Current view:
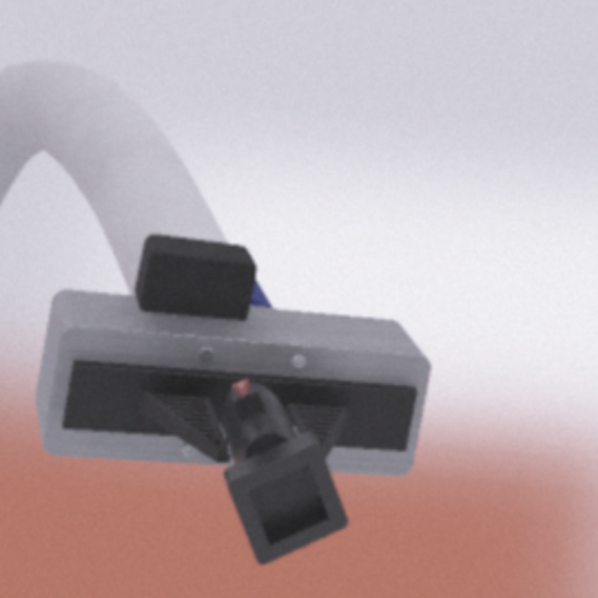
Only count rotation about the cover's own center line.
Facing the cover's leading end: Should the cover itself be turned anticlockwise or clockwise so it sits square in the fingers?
clockwise
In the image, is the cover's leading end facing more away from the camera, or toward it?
toward
